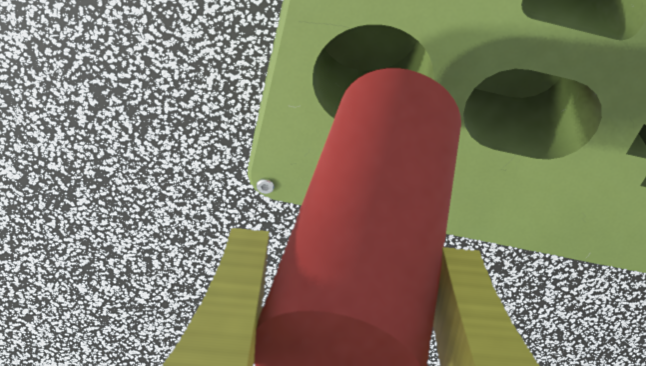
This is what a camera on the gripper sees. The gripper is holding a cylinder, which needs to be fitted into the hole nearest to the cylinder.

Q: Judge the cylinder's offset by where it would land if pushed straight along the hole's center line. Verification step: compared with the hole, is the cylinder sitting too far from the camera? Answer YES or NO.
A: YES

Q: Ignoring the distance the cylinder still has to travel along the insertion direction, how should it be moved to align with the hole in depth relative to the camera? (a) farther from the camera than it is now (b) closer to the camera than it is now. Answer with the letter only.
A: b

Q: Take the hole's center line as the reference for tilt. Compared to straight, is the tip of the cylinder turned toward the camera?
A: Yes

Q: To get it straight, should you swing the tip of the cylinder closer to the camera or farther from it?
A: farther

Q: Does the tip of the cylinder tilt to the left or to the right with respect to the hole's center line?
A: Right
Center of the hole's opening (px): (372, 79)
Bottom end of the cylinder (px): (399, 120)
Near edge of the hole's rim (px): (367, 24)
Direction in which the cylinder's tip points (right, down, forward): [0.22, -0.61, 0.77]
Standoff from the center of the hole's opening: 16.9 mm
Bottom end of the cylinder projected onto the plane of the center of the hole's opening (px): (394, 81)
